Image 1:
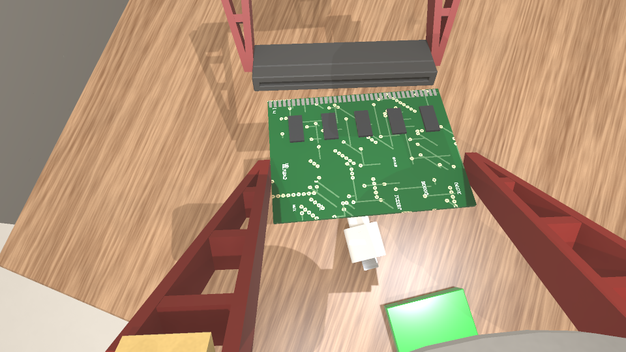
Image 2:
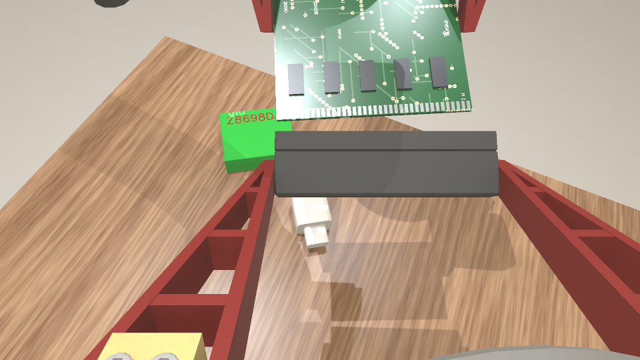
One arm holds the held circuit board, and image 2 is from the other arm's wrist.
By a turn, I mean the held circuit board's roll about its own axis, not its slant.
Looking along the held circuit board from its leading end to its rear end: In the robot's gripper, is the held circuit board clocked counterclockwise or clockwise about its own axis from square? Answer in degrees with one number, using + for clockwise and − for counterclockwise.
-0.2
